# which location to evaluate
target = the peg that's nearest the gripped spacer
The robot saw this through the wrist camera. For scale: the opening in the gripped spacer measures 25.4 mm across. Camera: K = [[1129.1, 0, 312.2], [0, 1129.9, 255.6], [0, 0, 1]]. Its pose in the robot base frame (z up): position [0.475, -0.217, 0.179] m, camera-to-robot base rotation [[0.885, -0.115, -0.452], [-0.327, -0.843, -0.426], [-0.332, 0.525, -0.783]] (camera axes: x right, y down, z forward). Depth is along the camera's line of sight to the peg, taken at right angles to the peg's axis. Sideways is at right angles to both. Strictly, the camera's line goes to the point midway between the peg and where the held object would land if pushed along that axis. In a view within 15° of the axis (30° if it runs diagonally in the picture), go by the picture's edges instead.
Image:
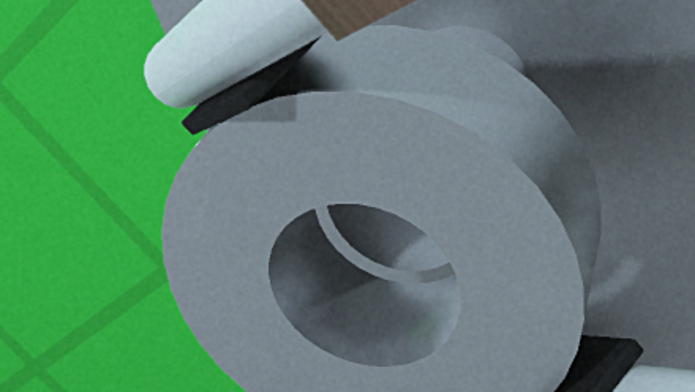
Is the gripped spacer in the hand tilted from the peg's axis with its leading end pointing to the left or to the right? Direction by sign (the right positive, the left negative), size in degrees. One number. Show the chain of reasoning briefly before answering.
Leading end at [399, 209]
10 mm back along its center line: [381, 248]
If it were straight, that would be at [379, 246]
The difference has a component of 2.8 px to the right
At about 7.49 px/mm, that's 2.8 / 7.49 = 0.4 mm
Its tail end leans asin(0.4 / 10) = 2° that way, so its leading end points to the left
=> -2

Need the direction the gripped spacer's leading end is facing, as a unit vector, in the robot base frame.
[-0.02, 0.04, -1.00]

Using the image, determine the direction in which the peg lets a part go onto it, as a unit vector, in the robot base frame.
[0.00, 0.00, -1.00]

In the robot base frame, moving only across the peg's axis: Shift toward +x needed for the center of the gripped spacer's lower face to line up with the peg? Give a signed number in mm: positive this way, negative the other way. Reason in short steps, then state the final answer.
Move to the right ≈ -0.3 mm, along [0.74, -0.67, 0.00]
Move away from the viewer ≈ 0.6 mm, along [-0.67, -0.74, 0.00]
x: -0.3 × 0.74 + 0.6 × -0.67 = -0.6 mm
=> -0.6

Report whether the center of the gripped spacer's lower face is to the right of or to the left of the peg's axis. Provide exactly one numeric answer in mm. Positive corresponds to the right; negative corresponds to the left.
0.3

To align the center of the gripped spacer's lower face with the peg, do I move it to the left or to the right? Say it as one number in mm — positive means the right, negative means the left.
-0.3

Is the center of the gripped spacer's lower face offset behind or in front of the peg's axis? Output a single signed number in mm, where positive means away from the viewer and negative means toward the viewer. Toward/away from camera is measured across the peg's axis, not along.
-0.6

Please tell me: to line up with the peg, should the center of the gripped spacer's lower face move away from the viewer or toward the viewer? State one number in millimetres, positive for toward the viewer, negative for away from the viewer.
-0.6

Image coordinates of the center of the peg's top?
[400, 203]

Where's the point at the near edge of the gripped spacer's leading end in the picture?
[487, 51]

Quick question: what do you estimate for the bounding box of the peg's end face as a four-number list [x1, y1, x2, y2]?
[325, 132, 478, 271]

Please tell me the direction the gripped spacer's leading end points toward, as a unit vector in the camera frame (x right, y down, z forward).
[0.31, -0.56, 0.77]

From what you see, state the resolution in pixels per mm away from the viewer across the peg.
5.8

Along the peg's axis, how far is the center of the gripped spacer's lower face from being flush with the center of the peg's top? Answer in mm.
2.2 mm

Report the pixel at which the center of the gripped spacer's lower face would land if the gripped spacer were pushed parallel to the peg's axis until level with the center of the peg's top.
[403, 202]
